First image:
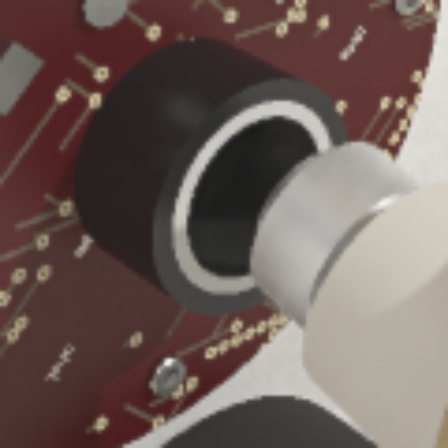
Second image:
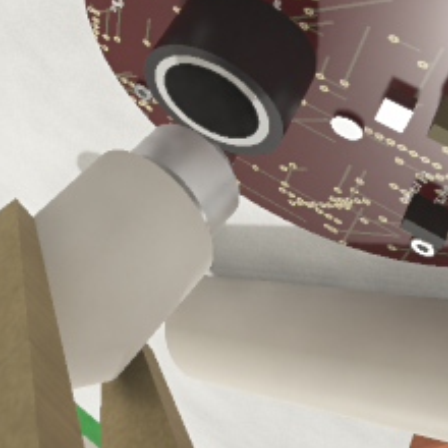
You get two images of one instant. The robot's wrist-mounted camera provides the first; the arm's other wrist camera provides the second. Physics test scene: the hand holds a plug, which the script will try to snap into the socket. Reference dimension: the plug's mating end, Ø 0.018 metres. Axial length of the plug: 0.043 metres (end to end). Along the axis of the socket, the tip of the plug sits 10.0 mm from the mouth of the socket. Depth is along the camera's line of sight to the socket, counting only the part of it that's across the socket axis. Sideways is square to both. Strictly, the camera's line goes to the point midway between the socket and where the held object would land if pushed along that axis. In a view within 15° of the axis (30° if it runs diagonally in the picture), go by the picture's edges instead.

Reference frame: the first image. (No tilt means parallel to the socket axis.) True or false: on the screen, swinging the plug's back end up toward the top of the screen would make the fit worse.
False

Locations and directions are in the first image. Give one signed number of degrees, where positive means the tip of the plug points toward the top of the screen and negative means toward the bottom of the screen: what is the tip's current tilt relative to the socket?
9

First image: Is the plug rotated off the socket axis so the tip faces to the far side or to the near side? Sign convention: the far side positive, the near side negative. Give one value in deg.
-9

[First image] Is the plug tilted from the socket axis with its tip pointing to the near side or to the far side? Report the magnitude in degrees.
Near side, 9 degrees

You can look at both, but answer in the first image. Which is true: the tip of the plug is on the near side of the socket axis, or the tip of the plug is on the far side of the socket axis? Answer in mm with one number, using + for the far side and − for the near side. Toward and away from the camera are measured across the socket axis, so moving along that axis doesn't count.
-3.6

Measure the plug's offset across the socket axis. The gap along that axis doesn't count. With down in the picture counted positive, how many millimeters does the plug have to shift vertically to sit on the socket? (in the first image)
1.9 mm
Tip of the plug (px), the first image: (304, 203)
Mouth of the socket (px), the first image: (256, 196)
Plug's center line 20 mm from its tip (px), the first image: (435, 321)
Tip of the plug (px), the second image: (202, 161)
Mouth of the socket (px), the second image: (210, 101)
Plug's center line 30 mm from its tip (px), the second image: (83, 282)
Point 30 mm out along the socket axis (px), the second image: (122, 243)
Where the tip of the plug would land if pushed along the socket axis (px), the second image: (228, 116)
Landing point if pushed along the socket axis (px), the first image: (245, 169)
